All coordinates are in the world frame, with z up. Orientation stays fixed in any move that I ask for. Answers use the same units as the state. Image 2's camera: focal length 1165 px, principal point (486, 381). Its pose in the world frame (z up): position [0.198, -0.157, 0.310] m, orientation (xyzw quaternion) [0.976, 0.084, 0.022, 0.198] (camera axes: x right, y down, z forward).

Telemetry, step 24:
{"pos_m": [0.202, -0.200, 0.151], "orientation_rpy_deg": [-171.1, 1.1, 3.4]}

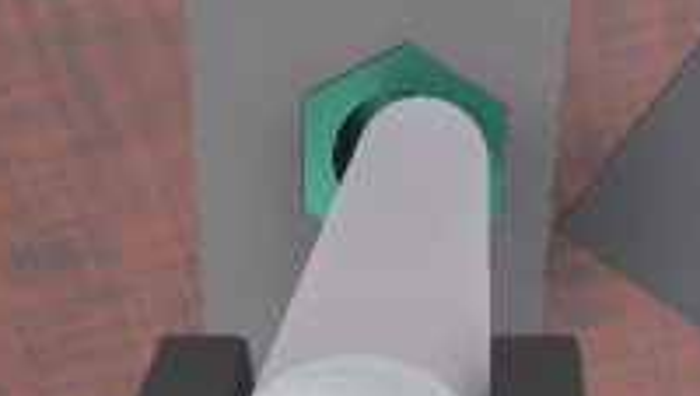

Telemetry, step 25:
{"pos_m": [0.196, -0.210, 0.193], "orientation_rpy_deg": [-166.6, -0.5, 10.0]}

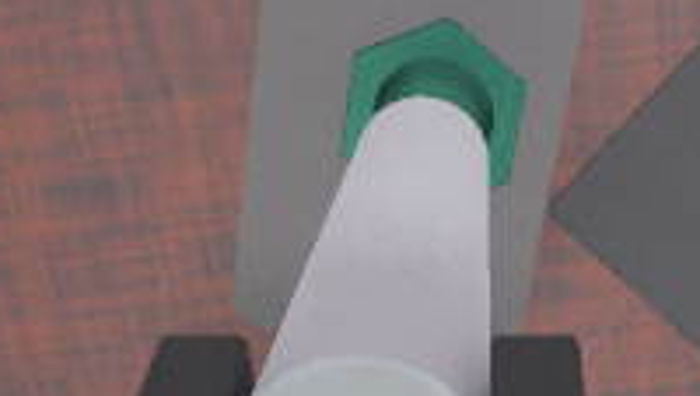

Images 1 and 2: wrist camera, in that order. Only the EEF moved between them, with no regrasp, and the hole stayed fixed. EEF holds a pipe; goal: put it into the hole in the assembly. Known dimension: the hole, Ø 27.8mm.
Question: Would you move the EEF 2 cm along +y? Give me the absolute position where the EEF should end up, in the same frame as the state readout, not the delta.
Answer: [0.196, -0.190, 0.193]
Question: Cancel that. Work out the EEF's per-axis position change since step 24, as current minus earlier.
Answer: [-0.006, -0.010, 0.042]
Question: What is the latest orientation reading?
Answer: [-166.6, -0.5, 10.0]
